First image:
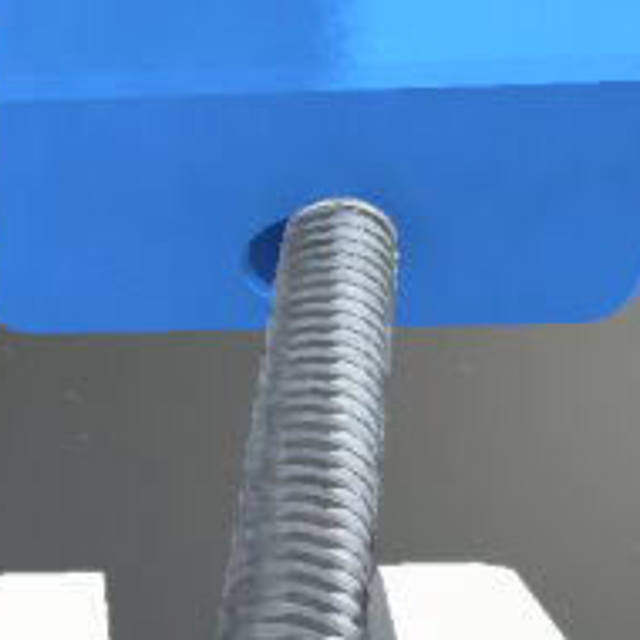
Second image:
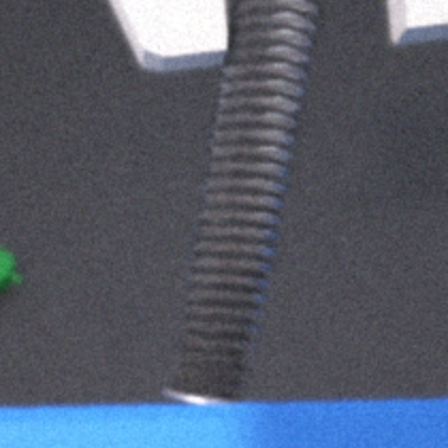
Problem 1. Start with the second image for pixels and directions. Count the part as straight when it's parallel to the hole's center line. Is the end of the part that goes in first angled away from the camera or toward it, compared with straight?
away
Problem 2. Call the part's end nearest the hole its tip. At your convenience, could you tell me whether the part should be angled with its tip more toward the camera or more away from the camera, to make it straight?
Toward
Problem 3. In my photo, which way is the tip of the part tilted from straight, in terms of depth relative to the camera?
Away from the camera
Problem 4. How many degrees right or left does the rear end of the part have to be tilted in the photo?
12° left.
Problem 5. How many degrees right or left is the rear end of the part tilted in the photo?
12° right.
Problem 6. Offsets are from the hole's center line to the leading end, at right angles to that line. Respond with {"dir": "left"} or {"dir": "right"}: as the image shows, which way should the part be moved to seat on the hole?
{"dir": "right"}
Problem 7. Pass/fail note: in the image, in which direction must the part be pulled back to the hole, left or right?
Right
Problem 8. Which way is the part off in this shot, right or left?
It's off to the left.
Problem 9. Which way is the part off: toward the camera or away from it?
Toward the camera, 3.5 mm.
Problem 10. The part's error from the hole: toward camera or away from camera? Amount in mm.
Toward camera, 3.5 mm.
